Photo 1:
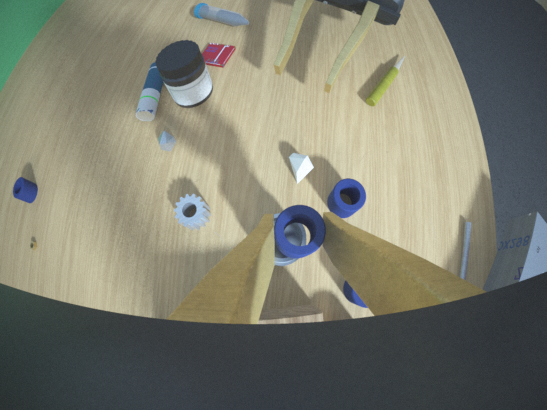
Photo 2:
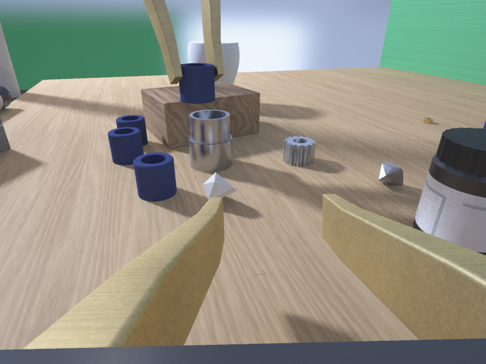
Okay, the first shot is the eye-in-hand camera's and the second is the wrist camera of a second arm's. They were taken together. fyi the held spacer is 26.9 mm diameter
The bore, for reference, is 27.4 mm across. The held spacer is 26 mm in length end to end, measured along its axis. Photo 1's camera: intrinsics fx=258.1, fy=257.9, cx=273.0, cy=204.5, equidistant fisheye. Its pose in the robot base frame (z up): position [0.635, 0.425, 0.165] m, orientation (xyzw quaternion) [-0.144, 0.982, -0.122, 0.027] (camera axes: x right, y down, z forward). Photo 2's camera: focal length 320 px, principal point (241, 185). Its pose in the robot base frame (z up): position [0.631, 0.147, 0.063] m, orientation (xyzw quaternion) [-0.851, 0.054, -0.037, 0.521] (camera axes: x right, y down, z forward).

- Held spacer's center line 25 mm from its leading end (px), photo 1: (300, 230)
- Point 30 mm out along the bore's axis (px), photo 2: (208, 75)
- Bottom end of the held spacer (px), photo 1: (296, 236)
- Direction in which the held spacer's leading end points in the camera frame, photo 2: [0.00, 0.89, 0.46]
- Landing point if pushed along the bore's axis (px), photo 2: (198, 115)
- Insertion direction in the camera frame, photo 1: [0.02, 0.25, 0.97]
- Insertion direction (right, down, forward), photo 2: [-0.01, 0.89, 0.45]
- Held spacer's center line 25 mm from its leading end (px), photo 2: (196, 66)
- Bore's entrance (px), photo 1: (281, 237)

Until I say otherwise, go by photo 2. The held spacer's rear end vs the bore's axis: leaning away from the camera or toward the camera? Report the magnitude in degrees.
0 degrees

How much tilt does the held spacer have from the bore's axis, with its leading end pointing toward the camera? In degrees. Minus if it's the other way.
0
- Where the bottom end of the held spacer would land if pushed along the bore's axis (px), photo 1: (295, 238)
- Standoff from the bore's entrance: 12 mm
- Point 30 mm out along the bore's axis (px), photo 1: (282, 230)

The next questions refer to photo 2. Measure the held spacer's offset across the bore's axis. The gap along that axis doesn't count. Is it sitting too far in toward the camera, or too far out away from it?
Too far in toward the camera

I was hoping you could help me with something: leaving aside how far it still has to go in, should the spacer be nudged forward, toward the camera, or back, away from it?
back
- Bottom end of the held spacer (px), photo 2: (197, 99)

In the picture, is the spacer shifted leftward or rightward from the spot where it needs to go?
It's shifted leftward.

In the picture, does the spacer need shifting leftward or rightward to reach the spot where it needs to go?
It needs shifting rightward.
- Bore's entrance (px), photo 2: (209, 114)

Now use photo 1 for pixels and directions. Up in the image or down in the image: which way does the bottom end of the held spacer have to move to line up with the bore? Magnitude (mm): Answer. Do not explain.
Up, 1 mm
